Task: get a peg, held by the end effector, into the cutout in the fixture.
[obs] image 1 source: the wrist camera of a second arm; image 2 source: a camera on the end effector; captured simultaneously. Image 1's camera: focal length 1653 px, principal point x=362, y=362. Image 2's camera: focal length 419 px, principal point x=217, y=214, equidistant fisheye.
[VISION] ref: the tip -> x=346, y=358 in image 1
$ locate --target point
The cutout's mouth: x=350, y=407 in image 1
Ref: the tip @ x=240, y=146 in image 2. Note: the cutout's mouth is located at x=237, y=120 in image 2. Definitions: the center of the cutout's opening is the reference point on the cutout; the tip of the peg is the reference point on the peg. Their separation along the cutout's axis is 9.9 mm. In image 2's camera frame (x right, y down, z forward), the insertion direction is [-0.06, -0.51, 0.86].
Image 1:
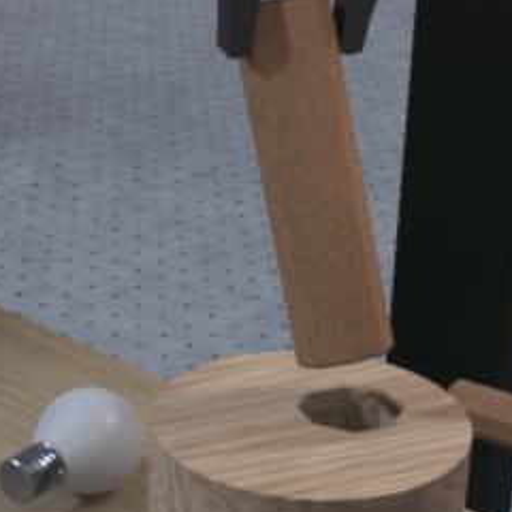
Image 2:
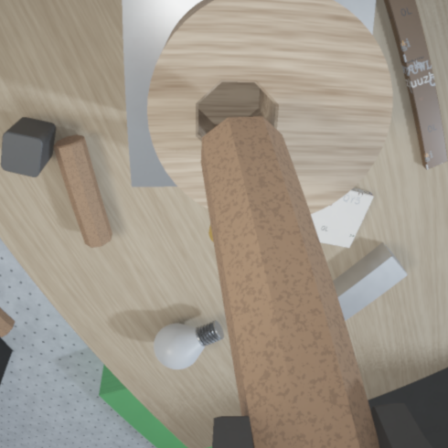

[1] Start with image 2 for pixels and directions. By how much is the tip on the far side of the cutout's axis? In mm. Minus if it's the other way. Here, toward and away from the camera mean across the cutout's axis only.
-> 3.2
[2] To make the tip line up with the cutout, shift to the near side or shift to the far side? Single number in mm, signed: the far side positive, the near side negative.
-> -3.2
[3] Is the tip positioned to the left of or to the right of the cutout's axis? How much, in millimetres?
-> left, 1.1 mm
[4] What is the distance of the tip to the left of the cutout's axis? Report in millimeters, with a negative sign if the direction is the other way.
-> 1.1
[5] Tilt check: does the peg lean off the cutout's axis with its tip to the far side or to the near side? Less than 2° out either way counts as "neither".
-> near side
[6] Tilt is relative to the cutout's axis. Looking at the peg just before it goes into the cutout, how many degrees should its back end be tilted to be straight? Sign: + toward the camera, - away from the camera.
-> +21°
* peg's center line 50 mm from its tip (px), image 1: x=301, y=121
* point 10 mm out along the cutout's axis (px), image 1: x=353, y=364
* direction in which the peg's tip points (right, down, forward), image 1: [0.18, 0.97, 0.16]
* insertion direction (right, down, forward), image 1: [-0.07, 0.90, 0.42]
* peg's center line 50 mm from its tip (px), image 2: x=289, y=344
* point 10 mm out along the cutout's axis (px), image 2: x=241, y=133
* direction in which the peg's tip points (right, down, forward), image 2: [-0.14, -0.78, 0.61]
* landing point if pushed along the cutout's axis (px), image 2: x=236, y=132
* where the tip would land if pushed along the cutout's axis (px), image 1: x=343, y=400
